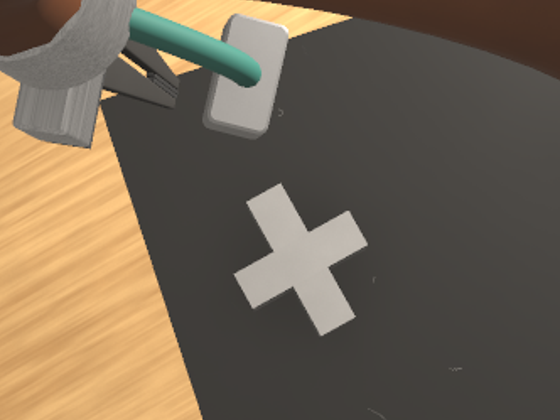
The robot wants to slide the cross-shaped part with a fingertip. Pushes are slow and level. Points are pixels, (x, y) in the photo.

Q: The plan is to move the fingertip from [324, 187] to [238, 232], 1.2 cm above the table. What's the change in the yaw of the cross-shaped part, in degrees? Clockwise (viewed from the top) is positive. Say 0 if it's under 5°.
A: -47

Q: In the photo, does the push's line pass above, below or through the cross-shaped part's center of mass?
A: Above it

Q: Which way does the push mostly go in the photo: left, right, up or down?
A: left
